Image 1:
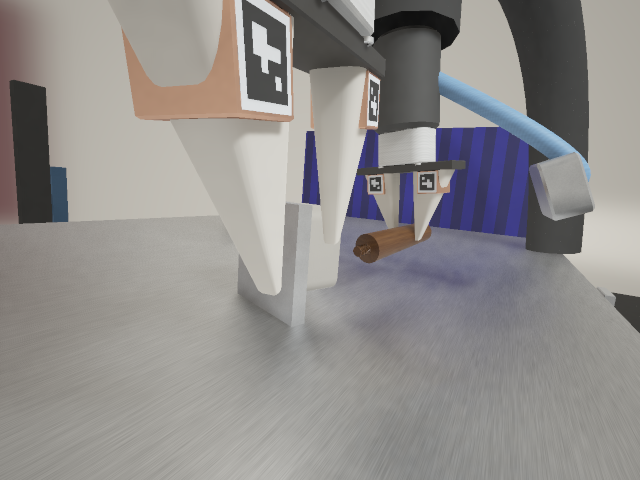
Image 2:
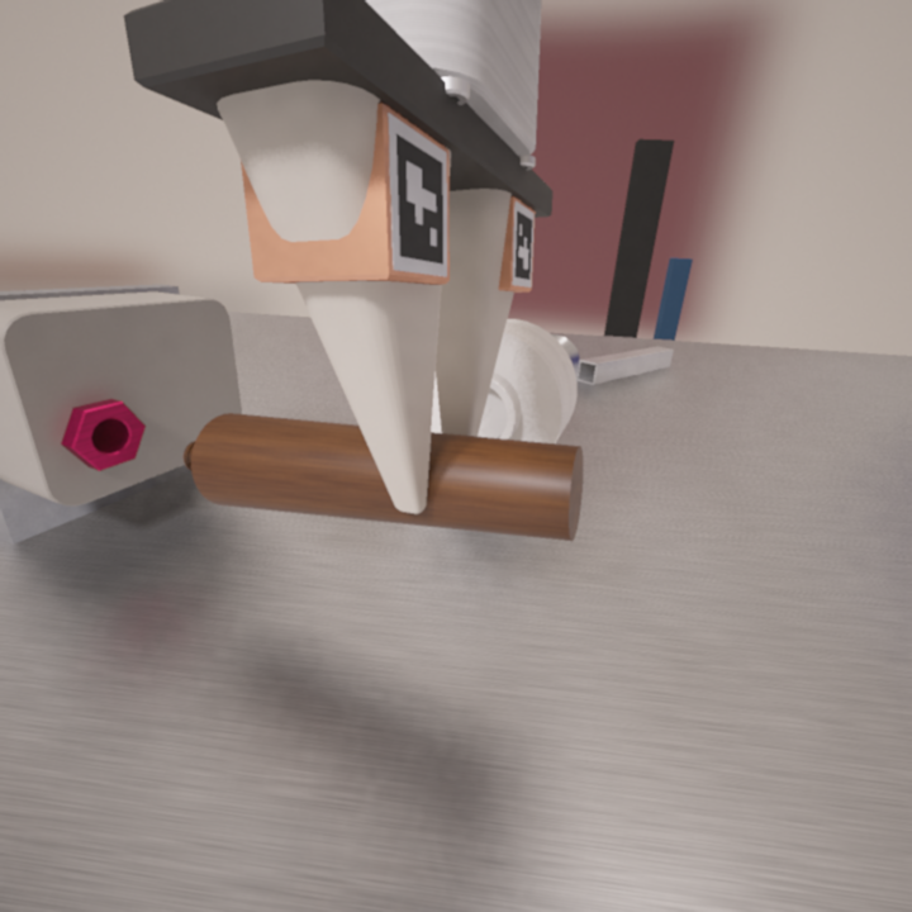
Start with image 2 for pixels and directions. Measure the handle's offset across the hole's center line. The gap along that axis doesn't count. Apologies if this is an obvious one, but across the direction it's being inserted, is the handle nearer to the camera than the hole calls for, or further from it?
further
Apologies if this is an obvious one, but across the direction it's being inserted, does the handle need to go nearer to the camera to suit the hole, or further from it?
nearer
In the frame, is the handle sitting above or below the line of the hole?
Above
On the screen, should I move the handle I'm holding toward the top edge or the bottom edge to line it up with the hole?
bottom
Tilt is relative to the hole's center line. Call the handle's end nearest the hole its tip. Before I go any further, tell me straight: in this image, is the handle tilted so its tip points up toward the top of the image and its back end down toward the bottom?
No
